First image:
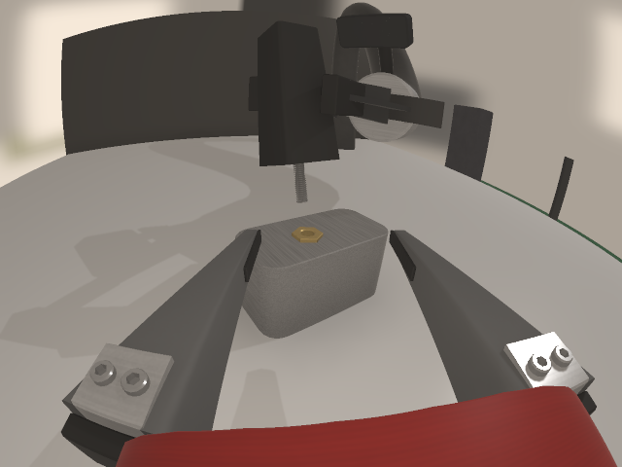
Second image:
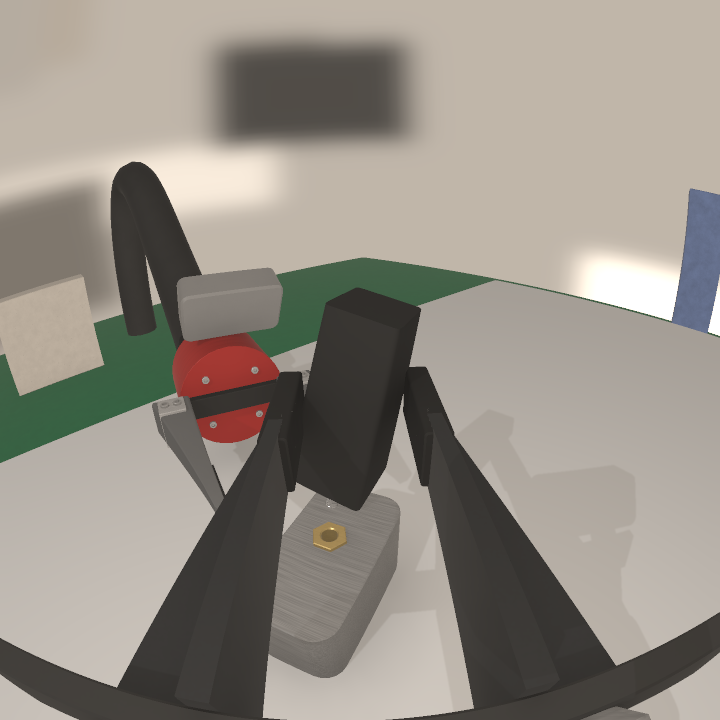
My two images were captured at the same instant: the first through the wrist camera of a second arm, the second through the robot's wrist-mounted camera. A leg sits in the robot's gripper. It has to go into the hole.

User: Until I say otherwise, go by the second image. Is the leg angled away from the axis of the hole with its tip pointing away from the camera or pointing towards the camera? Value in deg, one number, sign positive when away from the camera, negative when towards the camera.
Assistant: 6
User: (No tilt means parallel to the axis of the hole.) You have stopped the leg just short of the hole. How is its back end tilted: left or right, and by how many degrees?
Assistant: Right, 12°
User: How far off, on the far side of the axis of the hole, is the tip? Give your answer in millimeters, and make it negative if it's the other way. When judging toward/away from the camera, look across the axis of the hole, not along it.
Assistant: 2.7
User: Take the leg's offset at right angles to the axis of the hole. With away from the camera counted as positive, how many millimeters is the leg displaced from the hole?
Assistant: 2.7 mm
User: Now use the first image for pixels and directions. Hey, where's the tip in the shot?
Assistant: (302, 202)
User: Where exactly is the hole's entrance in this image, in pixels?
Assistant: (307, 232)
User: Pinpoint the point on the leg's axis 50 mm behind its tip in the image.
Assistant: (293, 102)
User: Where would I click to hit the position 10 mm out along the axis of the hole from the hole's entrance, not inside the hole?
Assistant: (308, 215)
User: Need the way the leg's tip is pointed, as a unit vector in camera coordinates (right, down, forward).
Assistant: [0.09, 0.95, 0.28]
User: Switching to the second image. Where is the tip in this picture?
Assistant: (332, 503)
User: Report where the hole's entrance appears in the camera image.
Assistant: (329, 534)
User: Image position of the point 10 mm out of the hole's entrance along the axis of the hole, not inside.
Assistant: (327, 520)
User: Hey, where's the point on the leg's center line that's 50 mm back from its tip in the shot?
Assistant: (352, 410)
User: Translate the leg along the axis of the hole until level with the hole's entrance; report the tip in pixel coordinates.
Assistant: (335, 529)
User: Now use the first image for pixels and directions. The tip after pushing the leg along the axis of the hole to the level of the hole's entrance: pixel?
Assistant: (300, 233)
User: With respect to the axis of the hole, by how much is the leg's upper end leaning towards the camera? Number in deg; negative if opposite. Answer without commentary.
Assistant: -10
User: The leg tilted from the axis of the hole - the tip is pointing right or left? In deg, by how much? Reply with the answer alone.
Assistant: right, 8°
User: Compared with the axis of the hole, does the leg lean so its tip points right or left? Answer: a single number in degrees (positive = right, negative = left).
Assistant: 8
